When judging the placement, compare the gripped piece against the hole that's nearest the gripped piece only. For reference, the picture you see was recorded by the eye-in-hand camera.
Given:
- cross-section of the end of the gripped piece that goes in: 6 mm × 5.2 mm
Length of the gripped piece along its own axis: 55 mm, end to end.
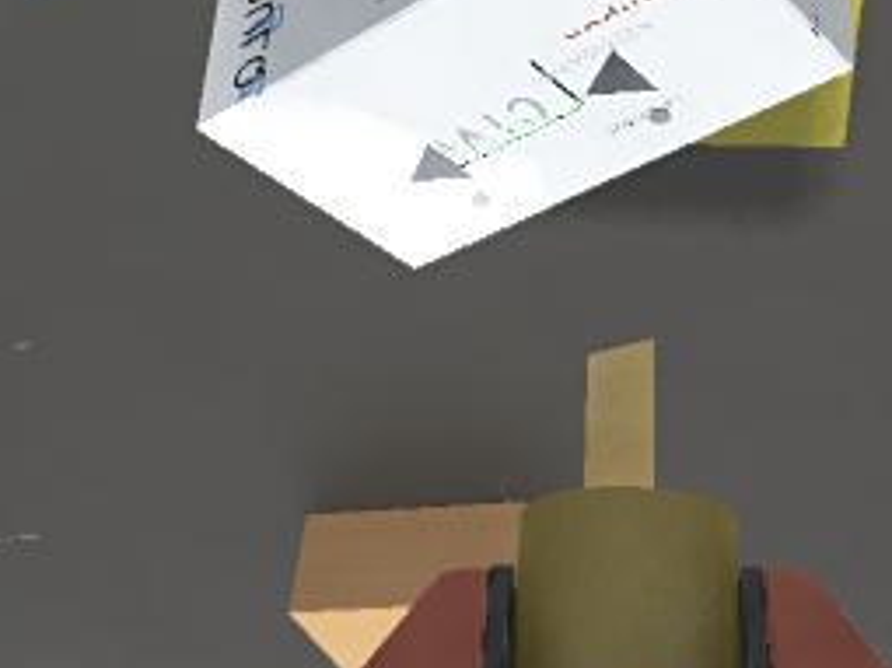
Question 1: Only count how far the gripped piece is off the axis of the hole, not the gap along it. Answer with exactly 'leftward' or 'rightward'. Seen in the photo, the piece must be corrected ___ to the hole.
leftward
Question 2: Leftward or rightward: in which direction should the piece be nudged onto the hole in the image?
Leftward
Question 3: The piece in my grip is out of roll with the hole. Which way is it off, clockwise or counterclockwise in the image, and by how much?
Clockwise, by 40°.
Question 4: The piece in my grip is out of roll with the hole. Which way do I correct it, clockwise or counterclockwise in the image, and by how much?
Counterclockwise, by 40°.
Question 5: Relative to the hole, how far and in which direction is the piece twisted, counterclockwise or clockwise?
It's twisted 40° clockwise.
